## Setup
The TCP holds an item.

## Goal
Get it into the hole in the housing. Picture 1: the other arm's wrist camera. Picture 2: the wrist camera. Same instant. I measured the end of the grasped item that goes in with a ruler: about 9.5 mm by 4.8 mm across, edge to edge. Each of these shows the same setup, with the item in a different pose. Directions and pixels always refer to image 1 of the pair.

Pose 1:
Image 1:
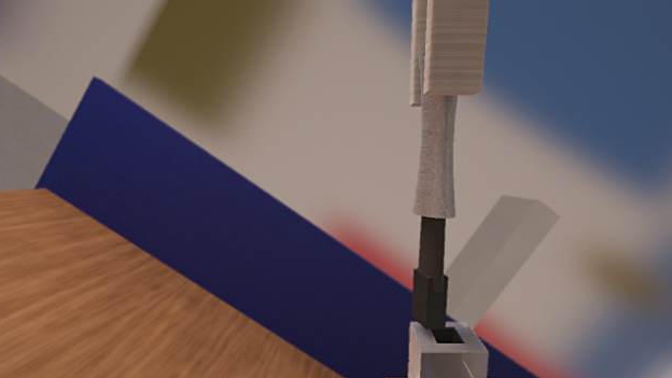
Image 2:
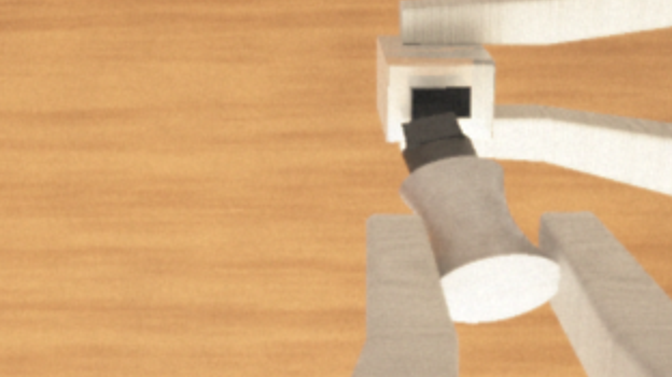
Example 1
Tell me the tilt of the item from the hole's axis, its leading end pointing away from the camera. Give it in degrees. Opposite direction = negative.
0
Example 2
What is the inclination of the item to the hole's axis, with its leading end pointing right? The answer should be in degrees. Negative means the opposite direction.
0
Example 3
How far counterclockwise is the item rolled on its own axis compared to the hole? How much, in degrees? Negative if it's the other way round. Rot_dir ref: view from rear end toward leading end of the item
12

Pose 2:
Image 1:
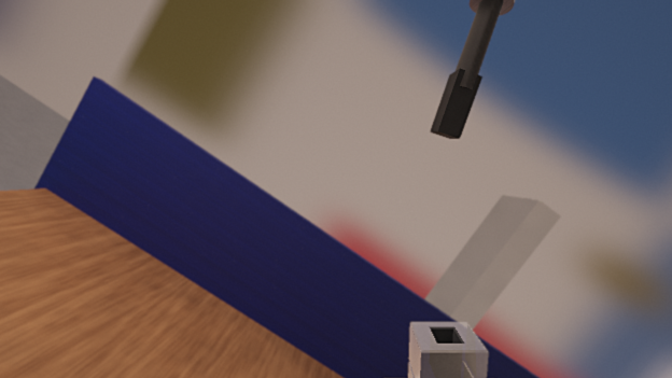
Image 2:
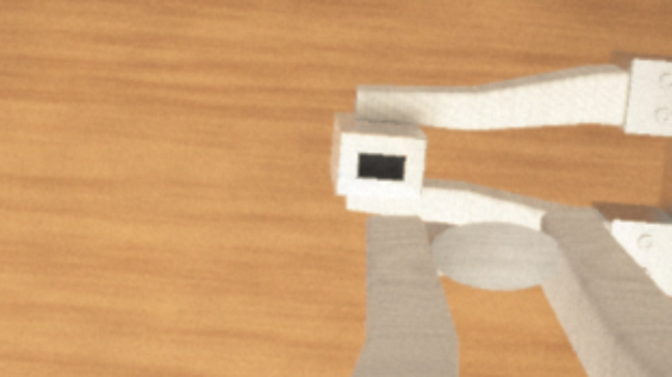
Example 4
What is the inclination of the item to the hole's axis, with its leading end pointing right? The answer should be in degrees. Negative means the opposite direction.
-17
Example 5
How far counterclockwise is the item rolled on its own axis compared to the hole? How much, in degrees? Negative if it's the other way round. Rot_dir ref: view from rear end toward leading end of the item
1

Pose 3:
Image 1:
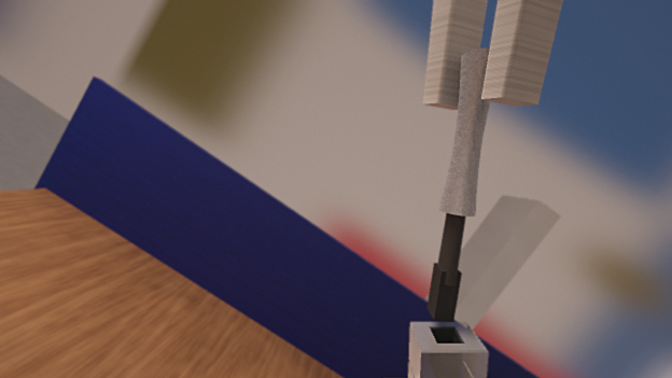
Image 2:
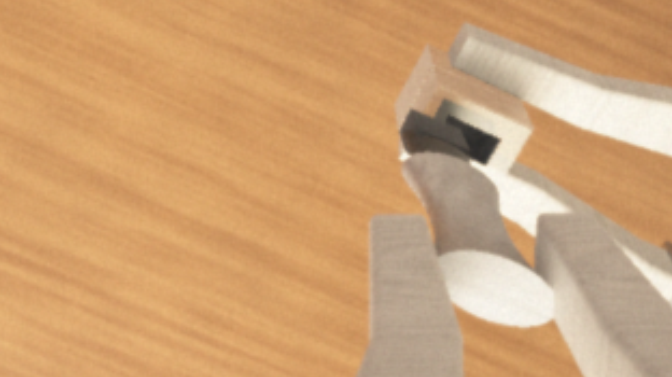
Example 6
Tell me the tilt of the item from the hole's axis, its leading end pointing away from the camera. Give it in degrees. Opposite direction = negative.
-1
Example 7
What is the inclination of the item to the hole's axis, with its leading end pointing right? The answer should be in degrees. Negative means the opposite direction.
-6
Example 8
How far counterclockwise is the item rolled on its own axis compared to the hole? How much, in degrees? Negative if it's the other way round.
1

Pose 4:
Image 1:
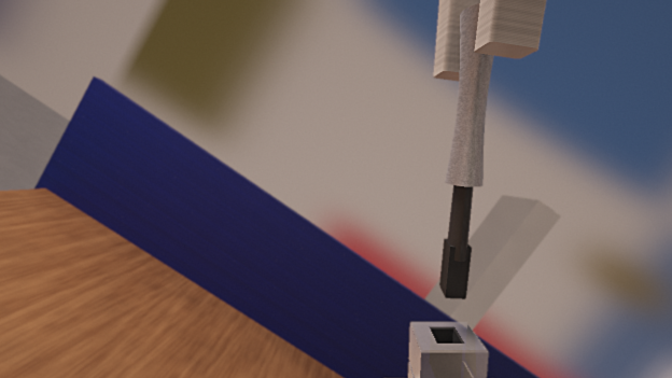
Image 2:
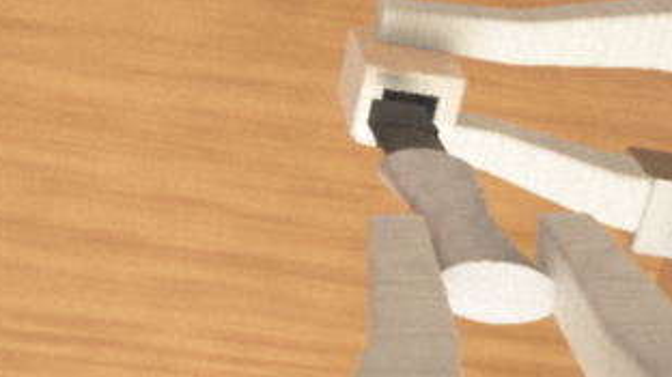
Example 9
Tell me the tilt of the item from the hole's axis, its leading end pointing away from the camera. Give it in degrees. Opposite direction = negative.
2
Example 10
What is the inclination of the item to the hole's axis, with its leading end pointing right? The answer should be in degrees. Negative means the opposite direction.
-2
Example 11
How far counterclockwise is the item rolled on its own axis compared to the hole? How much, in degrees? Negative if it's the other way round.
-2

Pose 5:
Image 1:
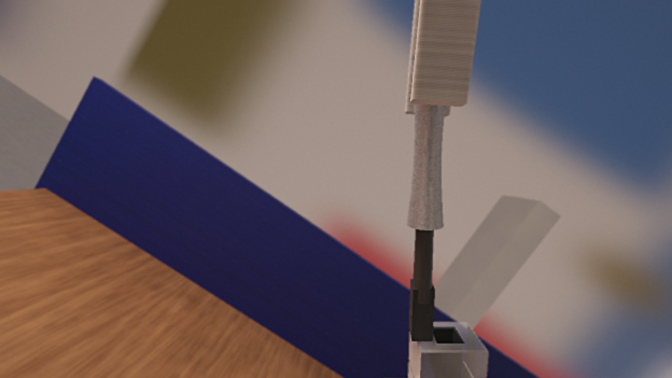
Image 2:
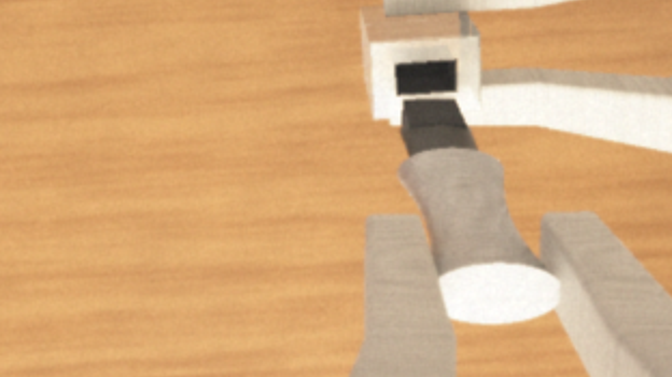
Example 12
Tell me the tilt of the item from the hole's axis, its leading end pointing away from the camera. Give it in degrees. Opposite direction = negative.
0
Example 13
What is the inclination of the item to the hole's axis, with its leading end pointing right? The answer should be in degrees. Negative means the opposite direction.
0
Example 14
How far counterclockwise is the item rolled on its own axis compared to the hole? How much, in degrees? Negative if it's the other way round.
-4
